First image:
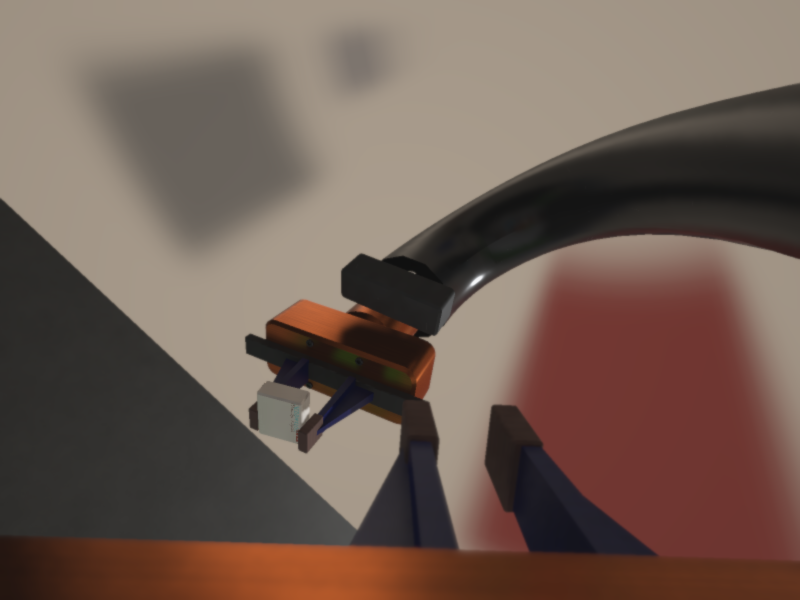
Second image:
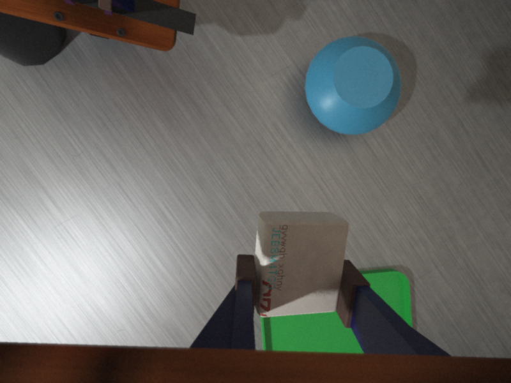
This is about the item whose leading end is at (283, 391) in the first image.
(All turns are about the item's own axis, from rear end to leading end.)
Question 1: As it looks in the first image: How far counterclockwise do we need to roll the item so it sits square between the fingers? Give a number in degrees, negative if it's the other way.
-10

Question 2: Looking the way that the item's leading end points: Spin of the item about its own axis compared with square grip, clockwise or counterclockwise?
Clockwise

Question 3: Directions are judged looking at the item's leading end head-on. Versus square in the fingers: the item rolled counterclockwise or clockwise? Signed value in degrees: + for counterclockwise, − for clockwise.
+10
